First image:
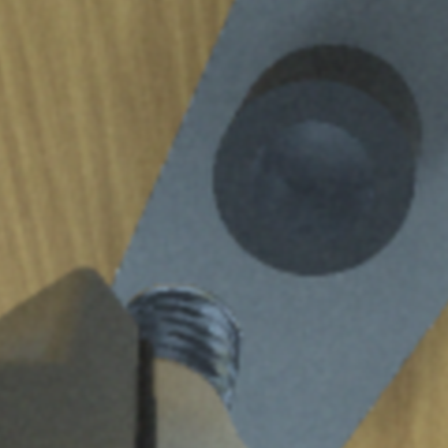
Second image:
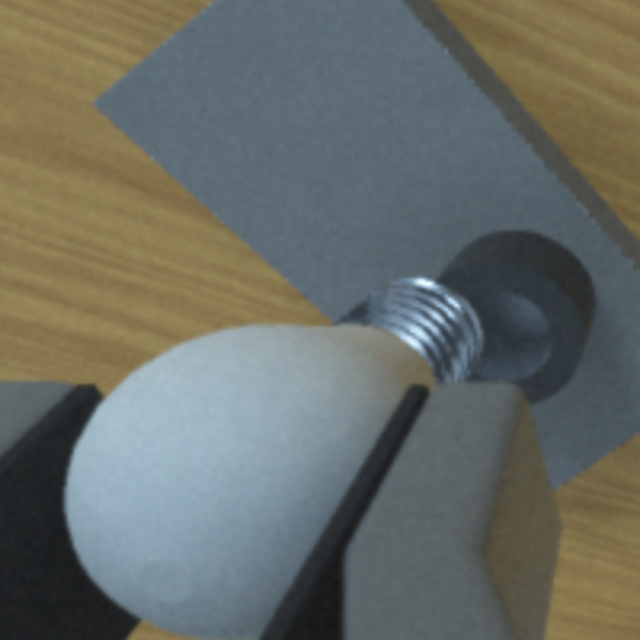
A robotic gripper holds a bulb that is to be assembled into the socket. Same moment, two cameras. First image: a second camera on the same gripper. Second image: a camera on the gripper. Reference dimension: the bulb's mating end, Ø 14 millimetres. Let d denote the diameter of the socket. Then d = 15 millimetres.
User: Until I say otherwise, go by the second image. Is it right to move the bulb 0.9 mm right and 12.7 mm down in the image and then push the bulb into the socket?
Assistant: Not yet. Swing the bulb's tail end 7 degrees right, pivoting on its leading end. Then make that move, and push it straight in.
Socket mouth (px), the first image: (310, 184)
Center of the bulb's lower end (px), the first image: (180, 333)
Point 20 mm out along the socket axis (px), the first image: (286, 256)
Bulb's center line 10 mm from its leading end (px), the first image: (164, 391)
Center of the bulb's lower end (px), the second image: (426, 330)
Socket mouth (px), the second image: (500, 337)
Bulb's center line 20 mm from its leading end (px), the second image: (336, 417)
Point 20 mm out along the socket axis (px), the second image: (466, 401)
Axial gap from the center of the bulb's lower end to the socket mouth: 25.6 mm
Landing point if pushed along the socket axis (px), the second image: (480, 258)
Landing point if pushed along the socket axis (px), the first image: (226, 235)

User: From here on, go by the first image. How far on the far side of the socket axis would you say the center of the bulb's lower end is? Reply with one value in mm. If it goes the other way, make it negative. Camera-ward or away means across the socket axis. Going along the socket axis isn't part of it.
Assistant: 10.3

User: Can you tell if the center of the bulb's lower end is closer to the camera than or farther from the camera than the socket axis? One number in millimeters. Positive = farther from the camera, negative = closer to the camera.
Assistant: 10.3
